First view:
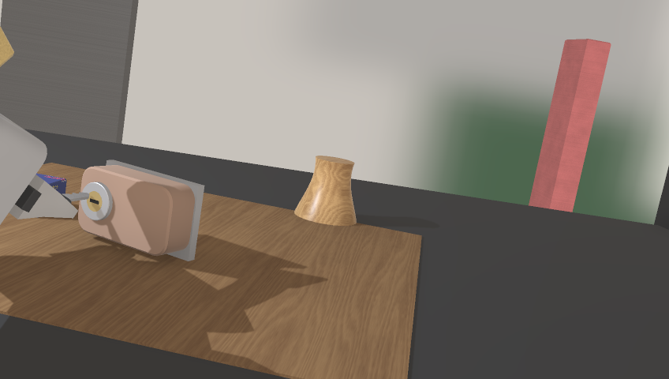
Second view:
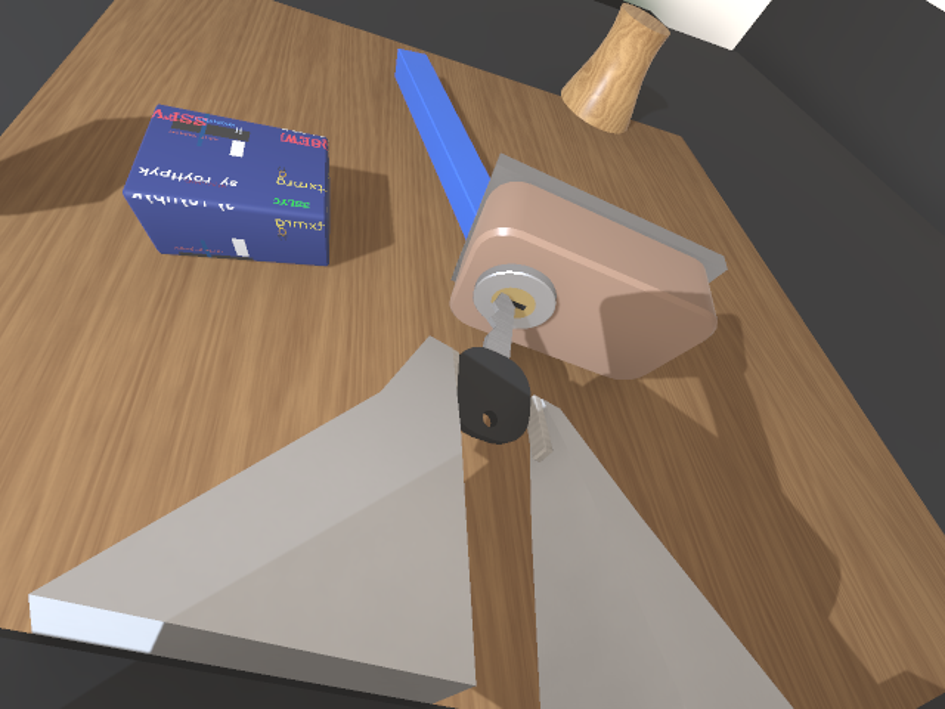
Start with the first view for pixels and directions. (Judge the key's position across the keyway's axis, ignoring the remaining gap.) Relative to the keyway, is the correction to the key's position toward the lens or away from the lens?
Toward the lens

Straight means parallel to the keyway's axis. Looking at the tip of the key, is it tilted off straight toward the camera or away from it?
Away

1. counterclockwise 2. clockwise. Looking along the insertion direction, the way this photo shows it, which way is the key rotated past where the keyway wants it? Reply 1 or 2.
2

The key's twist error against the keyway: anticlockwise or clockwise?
The twist error is clockwise.

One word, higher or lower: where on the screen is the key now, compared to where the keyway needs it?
higher

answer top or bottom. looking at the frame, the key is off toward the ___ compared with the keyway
top

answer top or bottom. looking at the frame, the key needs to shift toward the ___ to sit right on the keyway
bottom
